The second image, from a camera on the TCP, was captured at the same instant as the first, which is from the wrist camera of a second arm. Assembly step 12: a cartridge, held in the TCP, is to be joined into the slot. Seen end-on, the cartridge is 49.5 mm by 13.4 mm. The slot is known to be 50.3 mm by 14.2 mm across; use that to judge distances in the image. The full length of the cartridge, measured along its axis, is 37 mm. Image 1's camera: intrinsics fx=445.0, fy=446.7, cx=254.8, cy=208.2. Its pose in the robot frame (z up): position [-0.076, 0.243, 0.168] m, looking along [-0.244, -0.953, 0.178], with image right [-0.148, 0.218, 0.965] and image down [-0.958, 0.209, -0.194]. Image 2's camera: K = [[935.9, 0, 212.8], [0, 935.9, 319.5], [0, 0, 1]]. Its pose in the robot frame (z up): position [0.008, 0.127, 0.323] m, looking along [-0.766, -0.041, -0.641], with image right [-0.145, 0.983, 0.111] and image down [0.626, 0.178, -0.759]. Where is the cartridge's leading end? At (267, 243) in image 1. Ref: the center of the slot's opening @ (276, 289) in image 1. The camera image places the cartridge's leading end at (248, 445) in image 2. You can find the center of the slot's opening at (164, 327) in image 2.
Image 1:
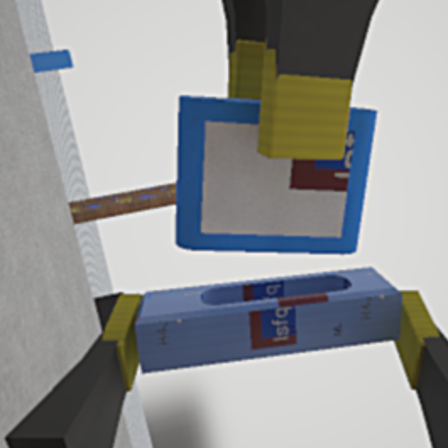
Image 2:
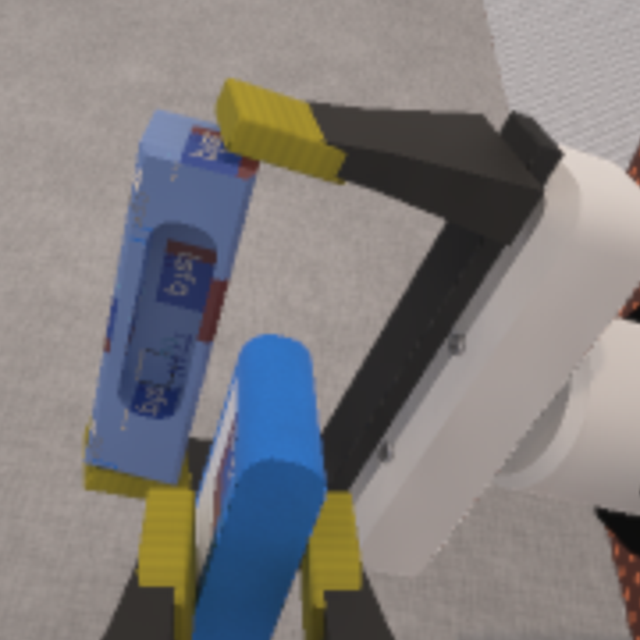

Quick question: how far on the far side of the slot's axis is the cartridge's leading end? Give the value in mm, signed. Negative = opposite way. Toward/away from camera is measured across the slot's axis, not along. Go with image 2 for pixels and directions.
6.0
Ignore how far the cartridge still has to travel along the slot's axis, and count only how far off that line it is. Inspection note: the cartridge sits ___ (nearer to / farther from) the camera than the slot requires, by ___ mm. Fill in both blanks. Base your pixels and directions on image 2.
Farther from, 6.0 mm
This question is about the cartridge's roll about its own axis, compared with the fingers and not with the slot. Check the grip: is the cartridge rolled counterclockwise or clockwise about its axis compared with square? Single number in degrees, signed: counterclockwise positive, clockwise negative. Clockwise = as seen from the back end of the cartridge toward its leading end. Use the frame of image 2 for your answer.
-14.2
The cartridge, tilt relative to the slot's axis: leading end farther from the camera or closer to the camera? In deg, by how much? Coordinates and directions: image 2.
Farther, 7.1 degrees
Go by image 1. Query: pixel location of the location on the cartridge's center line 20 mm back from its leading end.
(273, 171)
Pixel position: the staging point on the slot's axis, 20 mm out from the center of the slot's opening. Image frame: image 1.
(273, 231)
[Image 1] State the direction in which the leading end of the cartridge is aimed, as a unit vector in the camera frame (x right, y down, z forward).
[-0.07, 0.96, 0.28]
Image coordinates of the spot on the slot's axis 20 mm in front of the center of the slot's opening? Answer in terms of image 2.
(146, 386)
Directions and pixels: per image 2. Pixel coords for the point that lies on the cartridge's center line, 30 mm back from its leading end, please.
(247, 553)
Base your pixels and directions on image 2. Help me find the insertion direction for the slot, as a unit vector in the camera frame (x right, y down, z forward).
[0.13, -0.55, 0.82]
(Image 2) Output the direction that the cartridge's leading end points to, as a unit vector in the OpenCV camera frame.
[0.04, -0.47, 0.88]
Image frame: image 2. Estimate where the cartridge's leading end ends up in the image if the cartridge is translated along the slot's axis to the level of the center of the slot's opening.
(259, 373)
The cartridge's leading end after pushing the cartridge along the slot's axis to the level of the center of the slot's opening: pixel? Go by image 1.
(271, 321)
